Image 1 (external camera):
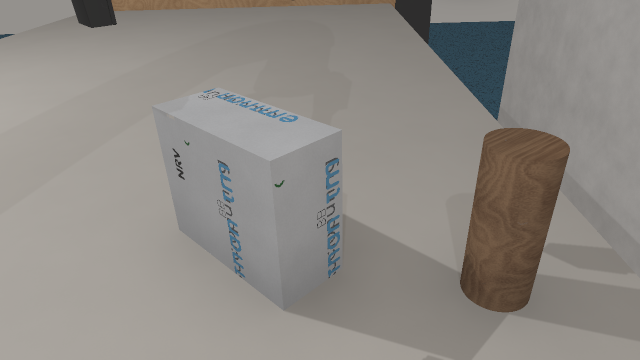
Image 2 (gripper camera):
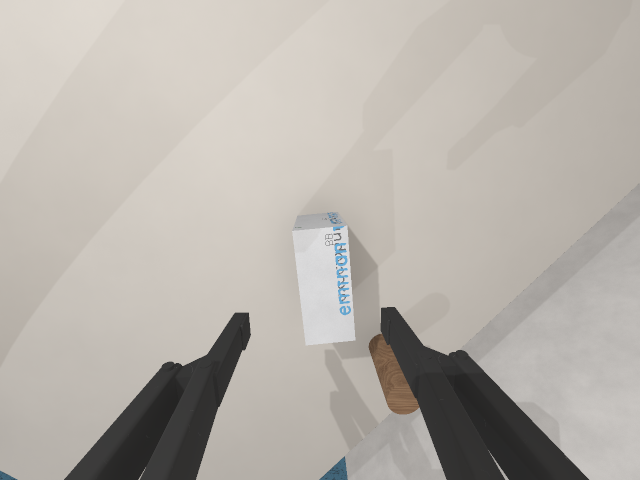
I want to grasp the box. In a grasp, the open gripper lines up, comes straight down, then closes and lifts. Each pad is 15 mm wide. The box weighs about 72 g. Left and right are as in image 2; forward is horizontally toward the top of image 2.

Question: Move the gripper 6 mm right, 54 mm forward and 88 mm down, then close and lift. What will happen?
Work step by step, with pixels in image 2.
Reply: Open fingertips: (275, 211) and (365, 209)
Their height above the table: 37 mm
Way in: clear.
The fingers overlap it by 40 mm from their tips.
They only catch its edge, so the first finger pushes it aside.
Answer: A finger catches its edge, and pushes it aside.

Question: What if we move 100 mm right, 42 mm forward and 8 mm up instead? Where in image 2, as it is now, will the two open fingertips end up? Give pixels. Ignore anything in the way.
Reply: (430, 258) and (571, 253)

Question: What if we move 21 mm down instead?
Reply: (256, 306) and (372, 302)

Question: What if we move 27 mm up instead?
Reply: (237, 353) and (394, 347)

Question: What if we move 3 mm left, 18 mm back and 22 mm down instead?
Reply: (254, 330) and (367, 326)
